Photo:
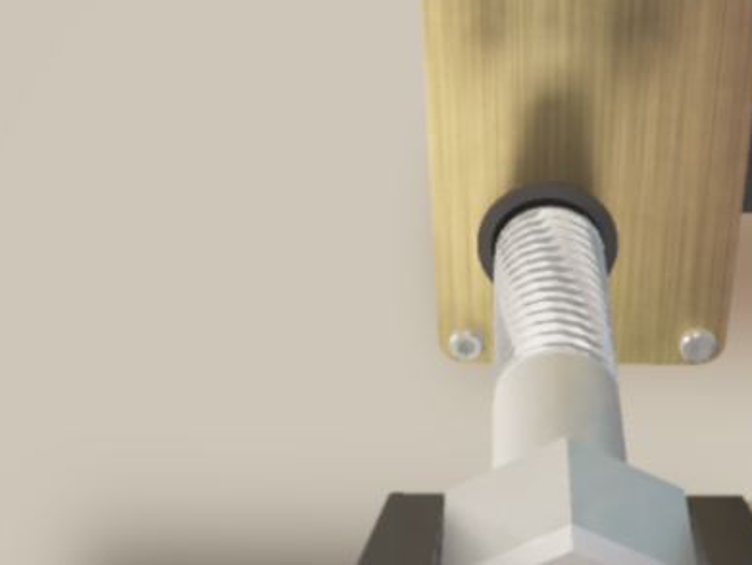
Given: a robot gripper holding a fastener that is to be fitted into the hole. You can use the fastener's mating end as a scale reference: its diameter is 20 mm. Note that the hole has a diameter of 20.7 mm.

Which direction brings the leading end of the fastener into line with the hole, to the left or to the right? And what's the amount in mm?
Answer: 0 mm
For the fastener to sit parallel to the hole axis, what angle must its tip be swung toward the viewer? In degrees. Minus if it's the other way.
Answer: 2.1
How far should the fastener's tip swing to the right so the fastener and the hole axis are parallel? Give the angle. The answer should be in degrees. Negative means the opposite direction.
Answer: 1.3
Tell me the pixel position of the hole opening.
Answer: (547, 247)
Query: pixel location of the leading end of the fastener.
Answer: (549, 252)
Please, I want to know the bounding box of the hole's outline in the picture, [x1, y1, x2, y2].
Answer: [491, 198, 603, 293]
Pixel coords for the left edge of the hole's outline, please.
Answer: (490, 247)
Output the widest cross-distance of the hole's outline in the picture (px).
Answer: 113 px
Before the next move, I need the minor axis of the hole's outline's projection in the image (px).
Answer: 95 px
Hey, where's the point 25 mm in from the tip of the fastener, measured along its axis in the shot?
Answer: (553, 329)
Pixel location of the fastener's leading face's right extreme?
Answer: (598, 251)
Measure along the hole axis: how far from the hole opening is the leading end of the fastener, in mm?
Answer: 2 mm
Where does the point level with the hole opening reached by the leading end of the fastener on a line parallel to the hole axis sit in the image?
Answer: (549, 247)
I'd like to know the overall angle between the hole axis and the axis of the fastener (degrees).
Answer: 2.5 degrees
